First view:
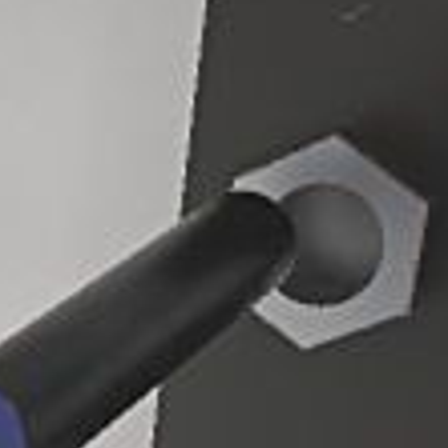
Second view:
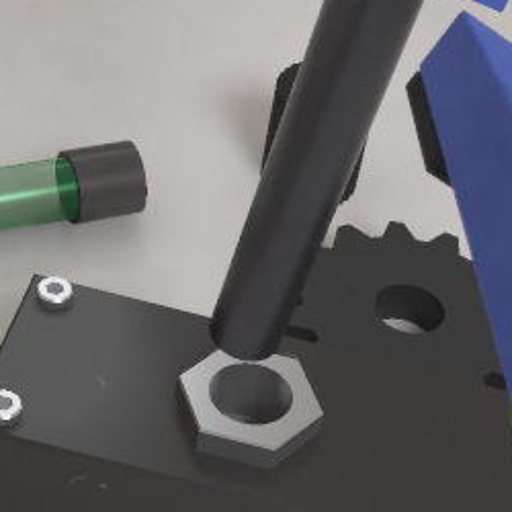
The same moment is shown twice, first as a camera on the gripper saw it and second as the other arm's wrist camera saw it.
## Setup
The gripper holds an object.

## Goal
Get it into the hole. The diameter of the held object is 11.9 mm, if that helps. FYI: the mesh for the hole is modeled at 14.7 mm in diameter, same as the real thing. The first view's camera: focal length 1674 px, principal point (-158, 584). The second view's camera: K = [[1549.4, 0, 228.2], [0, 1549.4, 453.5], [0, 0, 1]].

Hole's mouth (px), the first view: (320, 245)
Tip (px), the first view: (244, 243)
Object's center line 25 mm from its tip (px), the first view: (151, 313)
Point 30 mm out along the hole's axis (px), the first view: (253, 293)
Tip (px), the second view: (245, 332)
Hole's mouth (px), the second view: (250, 393)
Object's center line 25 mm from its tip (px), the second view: (285, 227)
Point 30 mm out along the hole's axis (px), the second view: (277, 261)
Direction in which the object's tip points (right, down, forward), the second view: [-0.23, 0.56, 0.80]
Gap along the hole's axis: 17.9 mm
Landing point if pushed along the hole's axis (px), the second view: (230, 408)
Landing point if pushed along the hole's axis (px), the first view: (284, 219)

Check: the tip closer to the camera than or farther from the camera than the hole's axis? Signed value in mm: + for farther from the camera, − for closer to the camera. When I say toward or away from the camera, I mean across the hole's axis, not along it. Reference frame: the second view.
-4.4

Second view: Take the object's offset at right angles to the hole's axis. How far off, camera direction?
4.4 mm too close to the camera.

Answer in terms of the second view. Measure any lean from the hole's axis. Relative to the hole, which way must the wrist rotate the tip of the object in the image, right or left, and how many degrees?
Right, 7 degrees

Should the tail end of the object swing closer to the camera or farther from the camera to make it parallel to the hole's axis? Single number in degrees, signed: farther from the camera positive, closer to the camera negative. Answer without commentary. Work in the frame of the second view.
6

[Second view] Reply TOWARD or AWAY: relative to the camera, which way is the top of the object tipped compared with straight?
TOWARD

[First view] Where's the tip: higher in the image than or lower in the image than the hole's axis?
Higher

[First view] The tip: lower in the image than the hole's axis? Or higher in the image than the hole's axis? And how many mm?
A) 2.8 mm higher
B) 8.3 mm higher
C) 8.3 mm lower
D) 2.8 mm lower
A

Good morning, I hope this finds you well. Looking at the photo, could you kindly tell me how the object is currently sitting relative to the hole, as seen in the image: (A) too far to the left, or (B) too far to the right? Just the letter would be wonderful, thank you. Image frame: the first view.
A

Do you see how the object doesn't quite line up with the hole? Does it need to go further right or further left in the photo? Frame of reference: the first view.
It needs to go further right.
